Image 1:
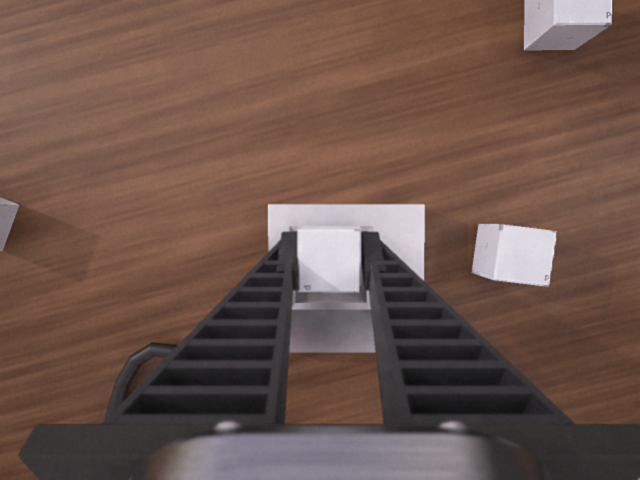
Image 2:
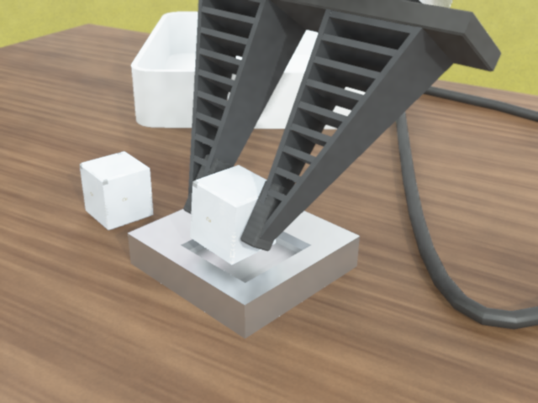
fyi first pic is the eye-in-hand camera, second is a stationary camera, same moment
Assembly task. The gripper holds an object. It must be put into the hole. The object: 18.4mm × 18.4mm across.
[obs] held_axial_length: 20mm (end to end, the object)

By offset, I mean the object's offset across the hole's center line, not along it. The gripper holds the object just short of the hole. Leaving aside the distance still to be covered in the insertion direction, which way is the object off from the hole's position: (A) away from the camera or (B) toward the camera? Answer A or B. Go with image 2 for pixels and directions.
B
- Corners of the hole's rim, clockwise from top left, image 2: (188, 245), (246, 217), (303, 245), (245, 277)
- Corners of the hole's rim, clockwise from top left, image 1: (294, 231), (368, 231), (367, 303), (295, 303)
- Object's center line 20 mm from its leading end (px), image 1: (329, 261)
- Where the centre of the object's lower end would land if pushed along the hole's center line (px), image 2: (233, 251)
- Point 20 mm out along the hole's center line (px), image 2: (245, 187)
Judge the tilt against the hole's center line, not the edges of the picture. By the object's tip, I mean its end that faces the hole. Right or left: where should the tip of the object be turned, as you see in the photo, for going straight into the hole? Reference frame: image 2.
right
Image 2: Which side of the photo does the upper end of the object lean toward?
The right.
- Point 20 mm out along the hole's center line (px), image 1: (333, 275)
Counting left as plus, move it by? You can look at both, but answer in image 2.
-4 mm
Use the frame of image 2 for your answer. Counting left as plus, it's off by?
4 mm
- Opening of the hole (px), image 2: (246, 245)
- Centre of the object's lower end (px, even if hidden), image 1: (332, 252)
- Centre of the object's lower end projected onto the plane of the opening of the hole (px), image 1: (331, 252)
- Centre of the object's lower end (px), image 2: (232, 241)
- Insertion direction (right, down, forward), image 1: [0.00, -0.05, 1.00]
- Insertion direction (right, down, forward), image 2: [-0.01, 0.89, 0.47]
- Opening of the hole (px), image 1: (331, 267)
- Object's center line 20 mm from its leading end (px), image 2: (237, 184)
